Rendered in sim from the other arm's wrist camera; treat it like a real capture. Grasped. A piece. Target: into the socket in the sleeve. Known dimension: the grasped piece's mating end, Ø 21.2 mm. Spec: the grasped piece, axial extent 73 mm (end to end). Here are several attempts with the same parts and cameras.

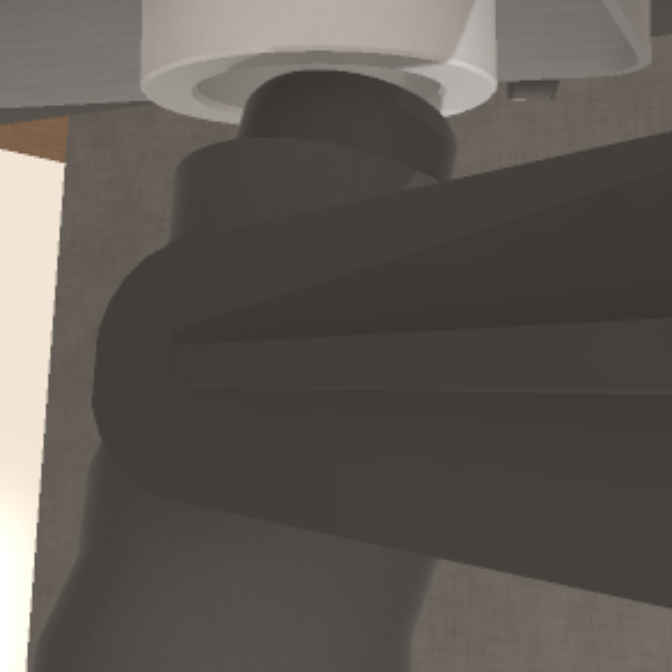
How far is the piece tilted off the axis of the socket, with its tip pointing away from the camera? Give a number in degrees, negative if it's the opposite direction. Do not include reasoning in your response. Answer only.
17
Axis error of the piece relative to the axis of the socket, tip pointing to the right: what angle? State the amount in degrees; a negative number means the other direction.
12
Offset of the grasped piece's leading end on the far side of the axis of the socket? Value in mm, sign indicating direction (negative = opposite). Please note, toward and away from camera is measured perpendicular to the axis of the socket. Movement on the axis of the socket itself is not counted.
-2.6
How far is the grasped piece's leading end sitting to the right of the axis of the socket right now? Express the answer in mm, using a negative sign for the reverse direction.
3.3

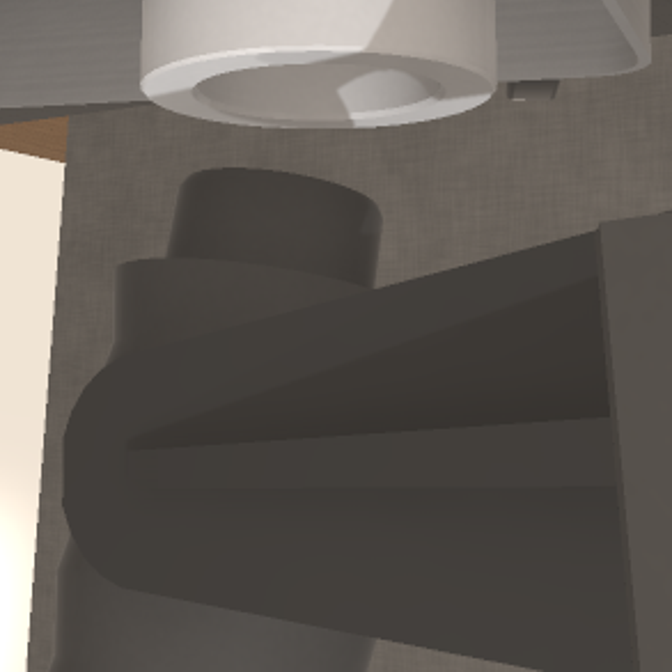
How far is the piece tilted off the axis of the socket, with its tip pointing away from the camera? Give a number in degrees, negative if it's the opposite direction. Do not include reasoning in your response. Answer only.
6
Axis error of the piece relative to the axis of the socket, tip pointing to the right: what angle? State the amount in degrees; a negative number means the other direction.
8
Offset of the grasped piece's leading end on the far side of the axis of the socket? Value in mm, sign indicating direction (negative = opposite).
5.2
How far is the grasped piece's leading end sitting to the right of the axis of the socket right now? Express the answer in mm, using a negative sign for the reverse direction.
-3.7

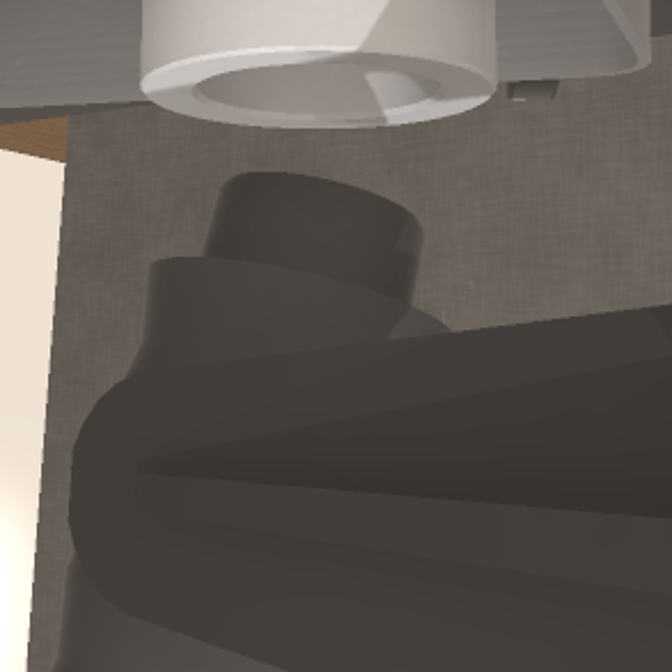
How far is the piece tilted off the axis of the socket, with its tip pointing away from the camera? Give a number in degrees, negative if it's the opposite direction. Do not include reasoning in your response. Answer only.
8
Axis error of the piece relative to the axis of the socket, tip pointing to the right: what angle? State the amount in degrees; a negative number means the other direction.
13
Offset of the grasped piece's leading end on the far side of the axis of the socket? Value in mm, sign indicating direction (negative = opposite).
2.5
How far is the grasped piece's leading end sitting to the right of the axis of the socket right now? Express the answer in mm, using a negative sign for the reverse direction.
0.4

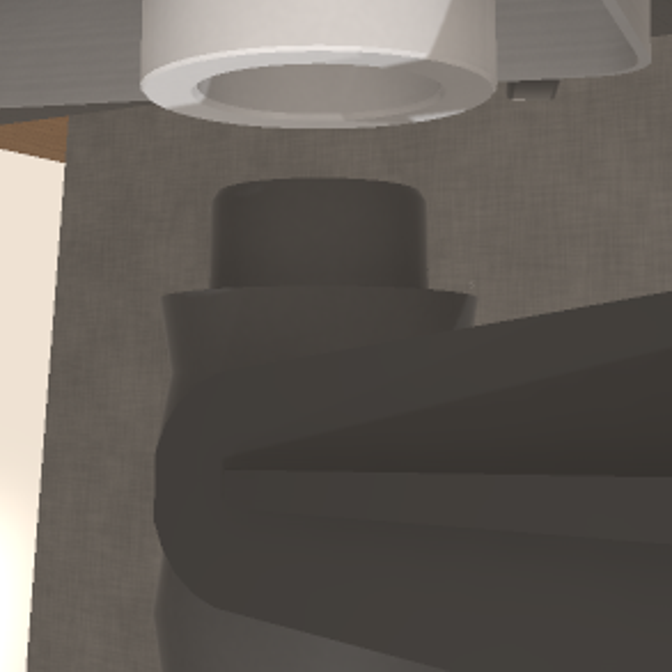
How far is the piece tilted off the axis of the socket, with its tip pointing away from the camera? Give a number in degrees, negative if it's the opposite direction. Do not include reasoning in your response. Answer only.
0
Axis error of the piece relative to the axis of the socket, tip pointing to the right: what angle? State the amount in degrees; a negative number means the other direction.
0
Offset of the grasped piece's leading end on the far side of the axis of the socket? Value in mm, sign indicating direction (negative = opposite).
0.0
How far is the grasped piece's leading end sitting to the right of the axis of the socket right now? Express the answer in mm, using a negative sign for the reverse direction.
0.0

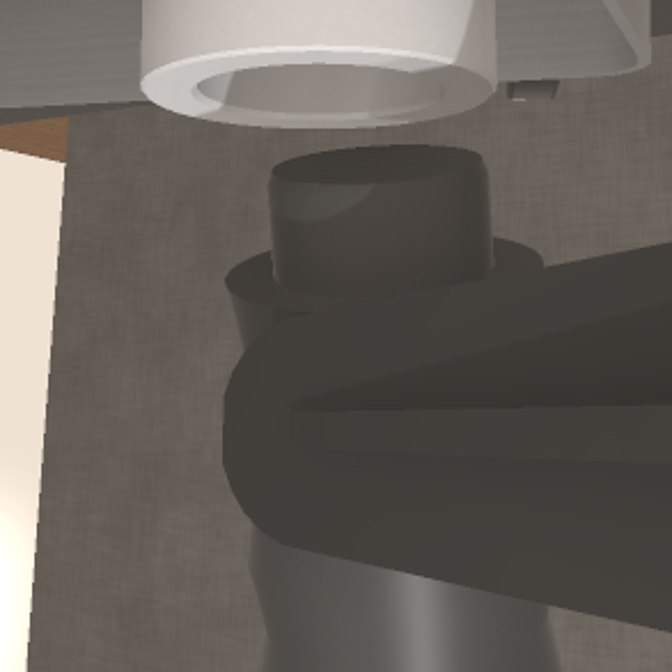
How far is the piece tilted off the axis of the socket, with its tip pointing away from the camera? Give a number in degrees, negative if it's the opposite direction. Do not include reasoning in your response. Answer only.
-20
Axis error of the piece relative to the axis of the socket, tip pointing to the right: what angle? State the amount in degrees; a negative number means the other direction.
-4
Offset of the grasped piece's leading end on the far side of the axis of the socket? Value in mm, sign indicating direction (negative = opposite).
-4.2
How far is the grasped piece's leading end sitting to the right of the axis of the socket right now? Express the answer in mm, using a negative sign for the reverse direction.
5.6

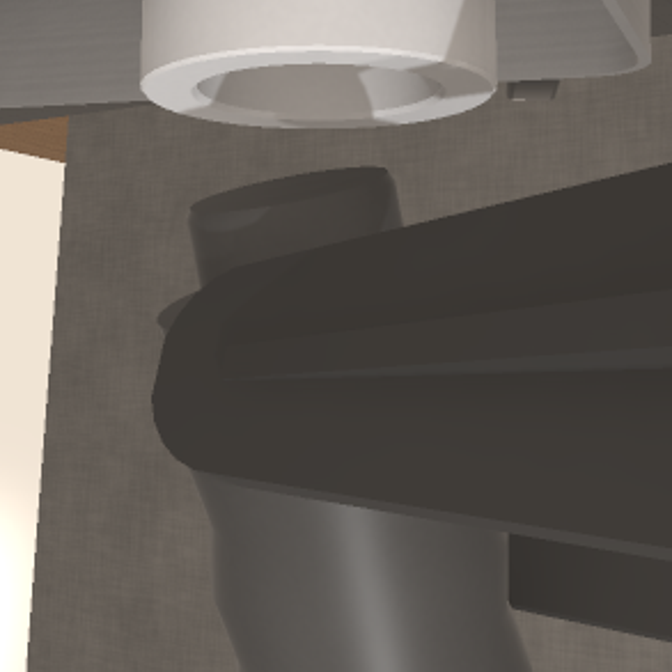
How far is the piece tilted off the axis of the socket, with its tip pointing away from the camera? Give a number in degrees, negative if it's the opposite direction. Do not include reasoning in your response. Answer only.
-17
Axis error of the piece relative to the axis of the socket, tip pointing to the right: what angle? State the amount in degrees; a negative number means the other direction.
-11
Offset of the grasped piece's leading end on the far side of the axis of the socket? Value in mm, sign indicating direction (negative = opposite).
2.3
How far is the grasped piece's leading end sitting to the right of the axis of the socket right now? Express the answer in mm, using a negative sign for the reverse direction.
-3.0

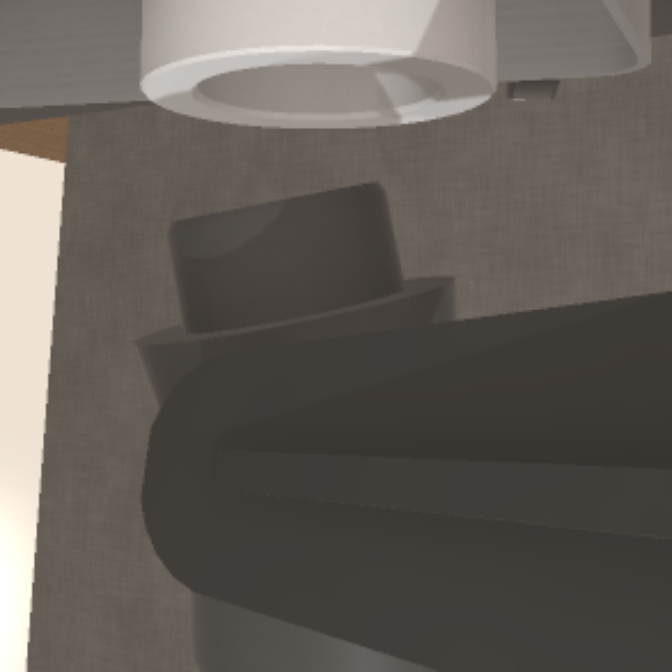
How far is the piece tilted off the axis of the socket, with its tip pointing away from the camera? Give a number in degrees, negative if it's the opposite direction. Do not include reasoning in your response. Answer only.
-8
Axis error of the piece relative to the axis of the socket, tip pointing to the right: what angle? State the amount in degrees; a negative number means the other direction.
-11
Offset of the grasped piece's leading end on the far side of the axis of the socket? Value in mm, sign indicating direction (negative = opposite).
-5.0
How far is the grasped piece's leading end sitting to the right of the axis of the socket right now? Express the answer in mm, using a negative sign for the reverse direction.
-4.3
